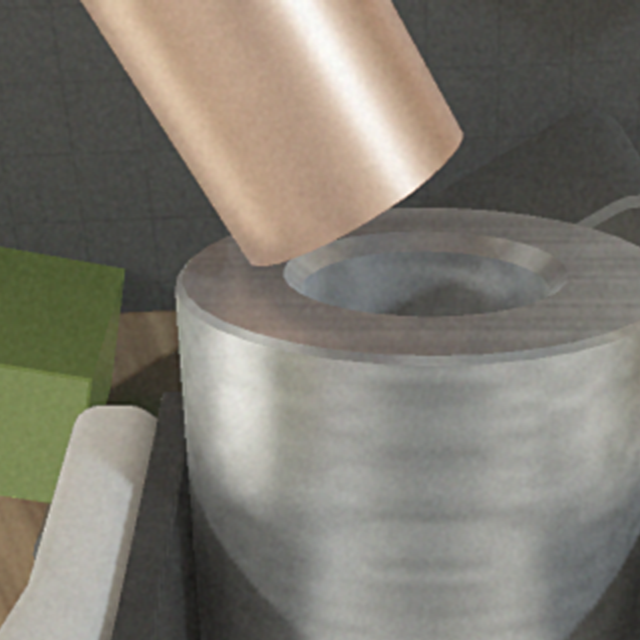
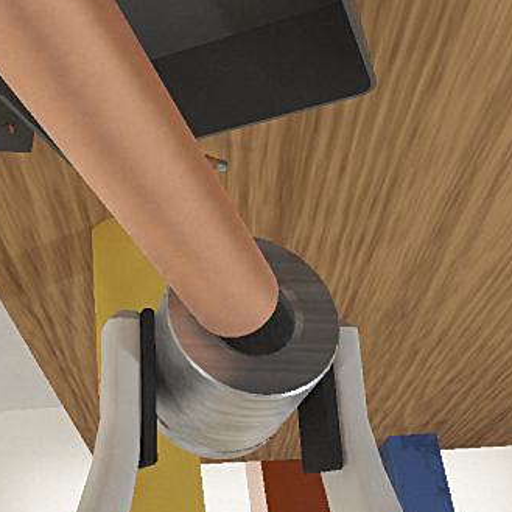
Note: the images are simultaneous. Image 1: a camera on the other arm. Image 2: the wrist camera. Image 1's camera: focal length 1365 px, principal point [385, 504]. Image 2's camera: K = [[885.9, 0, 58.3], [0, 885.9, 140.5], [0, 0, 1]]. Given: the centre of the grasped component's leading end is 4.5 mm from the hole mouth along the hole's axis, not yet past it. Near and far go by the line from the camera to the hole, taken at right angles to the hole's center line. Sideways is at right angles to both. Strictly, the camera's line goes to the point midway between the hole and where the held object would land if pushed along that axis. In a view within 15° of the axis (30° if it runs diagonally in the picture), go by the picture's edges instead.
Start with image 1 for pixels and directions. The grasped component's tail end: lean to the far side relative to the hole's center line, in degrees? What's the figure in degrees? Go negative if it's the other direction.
-1

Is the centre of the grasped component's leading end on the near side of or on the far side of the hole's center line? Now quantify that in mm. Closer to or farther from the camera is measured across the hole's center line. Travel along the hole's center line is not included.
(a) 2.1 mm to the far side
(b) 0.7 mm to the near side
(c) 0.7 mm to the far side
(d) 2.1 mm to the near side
c

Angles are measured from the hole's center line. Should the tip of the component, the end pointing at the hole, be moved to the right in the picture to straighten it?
No

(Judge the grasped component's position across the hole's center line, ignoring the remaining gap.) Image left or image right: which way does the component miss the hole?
Image left

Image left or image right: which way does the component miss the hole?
Image left
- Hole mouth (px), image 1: [425, 270]
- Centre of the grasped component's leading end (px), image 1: [353, 195]
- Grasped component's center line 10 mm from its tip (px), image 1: [265, 46]
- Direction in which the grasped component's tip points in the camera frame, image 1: [0.50, 0.77, 0.41]
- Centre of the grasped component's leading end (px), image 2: [234, 294]
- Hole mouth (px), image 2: [253, 311]
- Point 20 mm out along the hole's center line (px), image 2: [287, 254]
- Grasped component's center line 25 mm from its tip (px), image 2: [187, 226]
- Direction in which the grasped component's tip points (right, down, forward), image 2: [0.42, 0.53, 0.74]
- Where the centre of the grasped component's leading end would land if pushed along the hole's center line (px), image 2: [227, 306]
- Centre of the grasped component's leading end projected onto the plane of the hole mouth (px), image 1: [354, 266]

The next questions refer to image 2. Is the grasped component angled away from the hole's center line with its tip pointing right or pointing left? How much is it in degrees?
24 degrees right

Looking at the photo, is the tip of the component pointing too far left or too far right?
It's pointing too far right.
